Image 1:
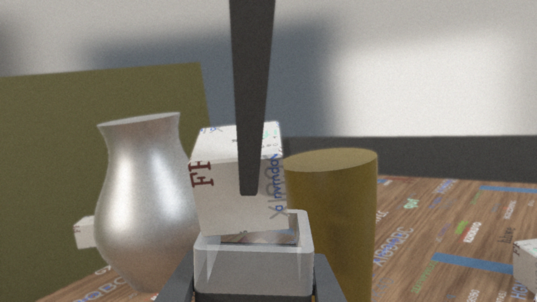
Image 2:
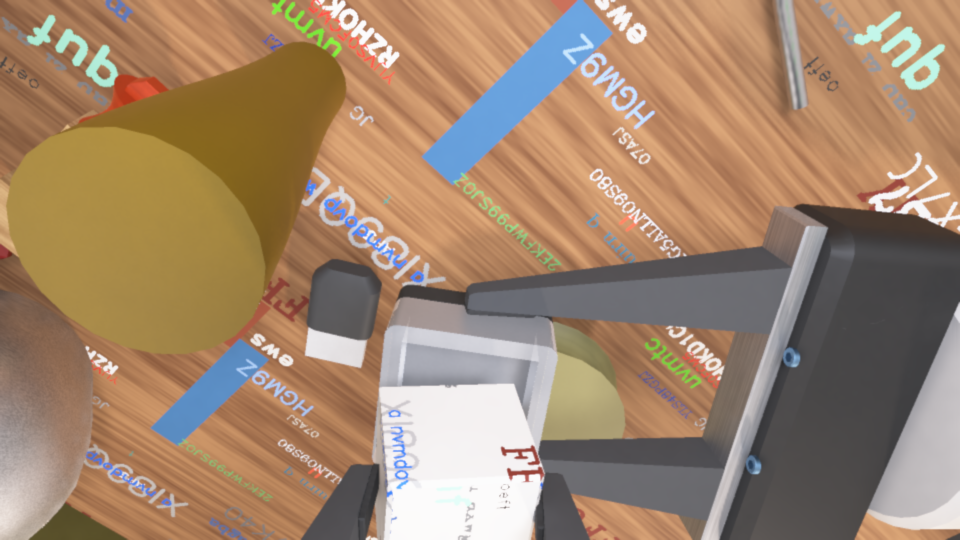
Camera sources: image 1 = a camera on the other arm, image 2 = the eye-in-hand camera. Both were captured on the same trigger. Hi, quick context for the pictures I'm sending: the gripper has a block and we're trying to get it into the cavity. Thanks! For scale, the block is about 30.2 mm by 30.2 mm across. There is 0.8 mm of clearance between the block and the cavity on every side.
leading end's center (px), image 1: x=246, y=210
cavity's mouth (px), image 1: x=256, y=227
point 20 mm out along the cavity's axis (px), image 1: x=257, y=175
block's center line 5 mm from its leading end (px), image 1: x=245, y=199
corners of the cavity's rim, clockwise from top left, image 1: x=220, y=210, x=297, y=213, x=301, y=247, x=206, y=244
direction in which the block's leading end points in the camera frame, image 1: [0.10, 0.90, 0.42]
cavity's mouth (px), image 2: x=461, y=409
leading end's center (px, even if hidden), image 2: x=441, y=433
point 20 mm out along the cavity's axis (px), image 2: x=455, y=462
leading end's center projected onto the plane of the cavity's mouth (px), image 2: x=443, y=421
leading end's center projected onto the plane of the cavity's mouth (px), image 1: x=246, y=222

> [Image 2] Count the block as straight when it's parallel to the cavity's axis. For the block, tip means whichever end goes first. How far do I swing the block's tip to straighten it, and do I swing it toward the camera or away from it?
7°, away from the camera

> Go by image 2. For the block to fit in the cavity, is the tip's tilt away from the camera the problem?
No

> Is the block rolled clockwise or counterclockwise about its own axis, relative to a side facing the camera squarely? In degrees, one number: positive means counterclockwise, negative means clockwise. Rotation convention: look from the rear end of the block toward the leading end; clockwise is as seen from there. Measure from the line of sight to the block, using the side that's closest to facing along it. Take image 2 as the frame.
-13

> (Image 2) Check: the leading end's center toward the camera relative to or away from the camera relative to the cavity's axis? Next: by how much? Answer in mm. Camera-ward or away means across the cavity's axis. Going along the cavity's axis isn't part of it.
away, 4 mm

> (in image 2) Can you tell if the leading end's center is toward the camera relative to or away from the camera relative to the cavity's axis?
away

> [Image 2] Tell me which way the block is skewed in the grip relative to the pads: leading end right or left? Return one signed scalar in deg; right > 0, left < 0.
-13

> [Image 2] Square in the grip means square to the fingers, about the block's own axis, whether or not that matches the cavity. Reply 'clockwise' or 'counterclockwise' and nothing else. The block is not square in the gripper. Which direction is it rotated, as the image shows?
clockwise

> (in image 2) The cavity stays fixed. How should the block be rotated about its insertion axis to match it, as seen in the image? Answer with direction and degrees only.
clockwise 2 degrees

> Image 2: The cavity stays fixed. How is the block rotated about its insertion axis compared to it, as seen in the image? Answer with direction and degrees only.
counterclockwise 2 degrees

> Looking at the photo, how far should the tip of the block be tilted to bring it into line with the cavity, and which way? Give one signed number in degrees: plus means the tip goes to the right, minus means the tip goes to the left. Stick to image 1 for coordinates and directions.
-7°

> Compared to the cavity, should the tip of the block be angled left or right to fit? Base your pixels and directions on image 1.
Left.

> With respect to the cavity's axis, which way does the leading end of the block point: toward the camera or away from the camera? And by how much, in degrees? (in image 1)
away, 13°
